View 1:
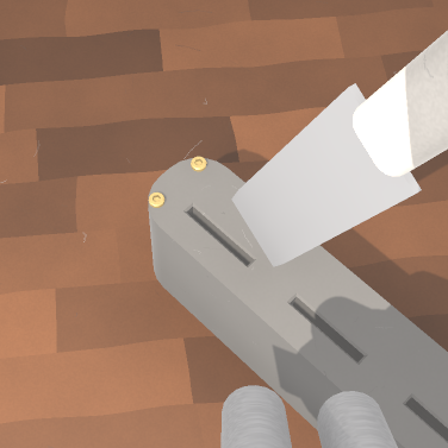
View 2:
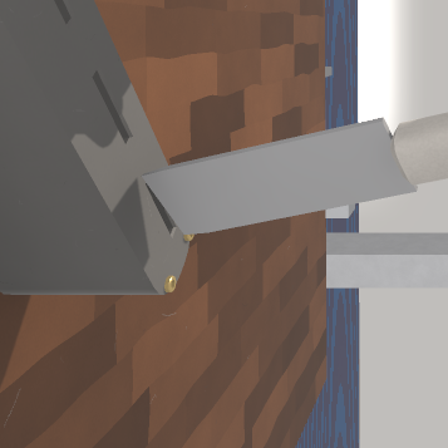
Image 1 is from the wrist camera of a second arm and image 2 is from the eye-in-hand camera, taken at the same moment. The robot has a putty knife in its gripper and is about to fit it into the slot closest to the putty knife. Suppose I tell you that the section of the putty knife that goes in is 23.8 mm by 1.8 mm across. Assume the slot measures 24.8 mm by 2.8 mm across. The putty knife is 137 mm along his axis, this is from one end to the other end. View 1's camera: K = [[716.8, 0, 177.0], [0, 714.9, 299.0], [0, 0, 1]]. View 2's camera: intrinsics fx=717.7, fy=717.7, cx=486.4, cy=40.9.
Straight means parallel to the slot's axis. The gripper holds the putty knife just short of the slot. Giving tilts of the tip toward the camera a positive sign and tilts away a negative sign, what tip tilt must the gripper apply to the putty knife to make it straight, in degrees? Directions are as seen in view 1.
+10°

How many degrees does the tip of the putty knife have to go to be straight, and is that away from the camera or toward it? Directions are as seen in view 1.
10°, toward the camera

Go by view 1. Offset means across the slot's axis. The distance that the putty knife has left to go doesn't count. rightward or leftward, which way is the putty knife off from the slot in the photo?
rightward

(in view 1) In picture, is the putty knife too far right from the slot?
Yes

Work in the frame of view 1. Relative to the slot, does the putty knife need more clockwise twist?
No.

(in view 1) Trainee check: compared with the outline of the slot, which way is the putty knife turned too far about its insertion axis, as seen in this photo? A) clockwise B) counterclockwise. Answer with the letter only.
A

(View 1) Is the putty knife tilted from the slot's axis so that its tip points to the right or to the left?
left

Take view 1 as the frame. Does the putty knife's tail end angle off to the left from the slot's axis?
no
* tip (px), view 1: [253, 232]
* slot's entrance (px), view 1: [219, 234]
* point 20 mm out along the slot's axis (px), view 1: [223, 200]
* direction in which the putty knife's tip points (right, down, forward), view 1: [-0.24, 0.16, 0.96]
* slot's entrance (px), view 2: [161, 206]
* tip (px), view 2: [164, 205]
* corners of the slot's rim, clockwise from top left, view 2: [150, 175], [175, 227], [172, 235], [146, 183]
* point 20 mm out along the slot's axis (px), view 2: [230, 206]
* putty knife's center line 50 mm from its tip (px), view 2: [323, 171]
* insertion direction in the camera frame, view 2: [-1.00, 0.00, 0.00]
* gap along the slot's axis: 4.8 mm
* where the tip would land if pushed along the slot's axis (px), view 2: [146, 205]
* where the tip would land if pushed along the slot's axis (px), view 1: [252, 240]

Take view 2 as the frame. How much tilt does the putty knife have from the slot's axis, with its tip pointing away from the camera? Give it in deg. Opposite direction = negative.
16
